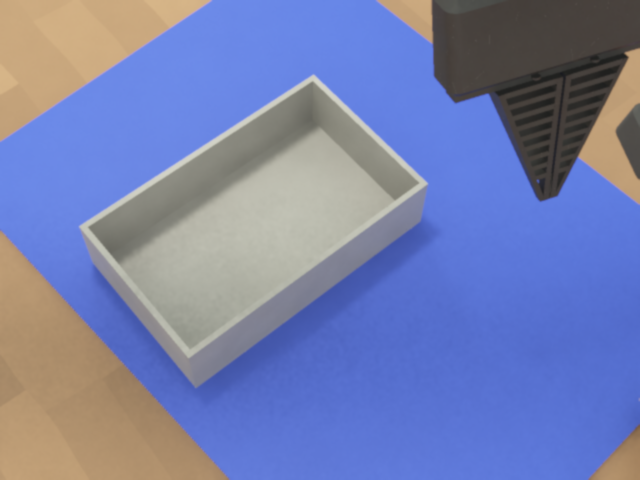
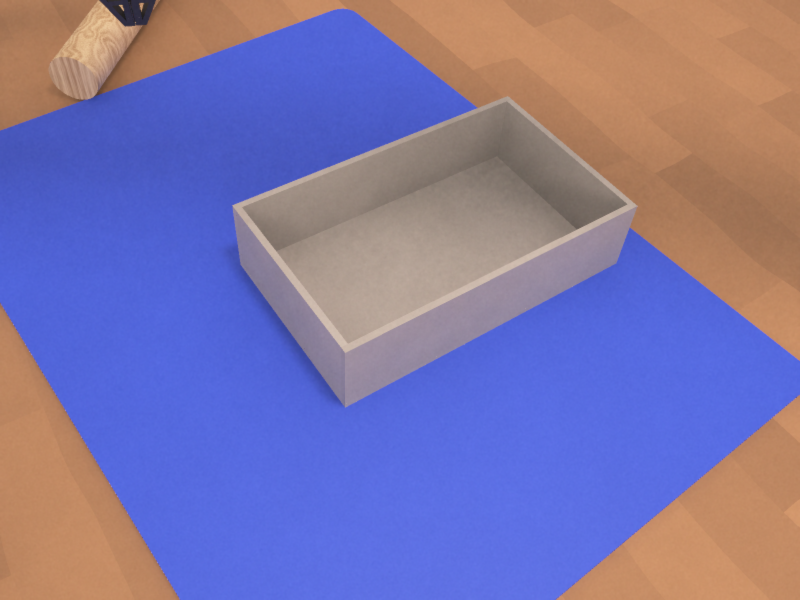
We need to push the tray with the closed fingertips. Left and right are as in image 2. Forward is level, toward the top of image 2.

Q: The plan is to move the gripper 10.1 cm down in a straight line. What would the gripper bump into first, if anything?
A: Nothing
